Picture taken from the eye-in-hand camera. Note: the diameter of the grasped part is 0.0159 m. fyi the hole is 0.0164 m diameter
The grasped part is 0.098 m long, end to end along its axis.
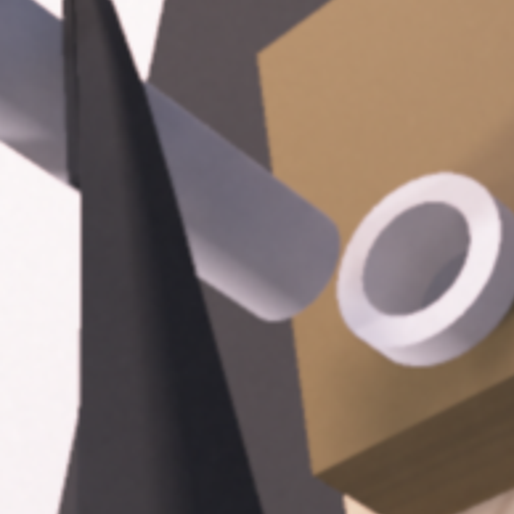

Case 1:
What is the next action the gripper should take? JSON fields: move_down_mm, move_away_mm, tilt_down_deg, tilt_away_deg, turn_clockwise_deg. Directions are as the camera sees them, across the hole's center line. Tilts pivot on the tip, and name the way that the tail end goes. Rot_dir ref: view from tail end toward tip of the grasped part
{"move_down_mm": -10.0, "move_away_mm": -9.3, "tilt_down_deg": 0, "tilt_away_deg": 0, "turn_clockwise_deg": 0}
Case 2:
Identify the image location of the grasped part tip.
(292, 265)
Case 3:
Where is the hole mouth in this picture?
(414, 257)
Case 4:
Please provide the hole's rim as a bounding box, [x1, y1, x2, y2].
[362, 200, 470, 316]
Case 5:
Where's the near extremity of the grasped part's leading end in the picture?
(323, 290)
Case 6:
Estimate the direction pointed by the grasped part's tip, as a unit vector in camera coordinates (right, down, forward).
[0.75, 0.53, 0.41]
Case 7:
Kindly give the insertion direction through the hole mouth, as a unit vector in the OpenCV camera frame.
[0.74, 0.53, 0.41]
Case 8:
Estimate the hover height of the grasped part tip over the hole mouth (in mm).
7.3 mm
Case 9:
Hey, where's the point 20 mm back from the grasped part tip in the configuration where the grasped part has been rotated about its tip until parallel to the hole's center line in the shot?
(185, 189)
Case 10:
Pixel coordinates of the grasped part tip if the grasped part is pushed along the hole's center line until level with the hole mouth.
(328, 291)
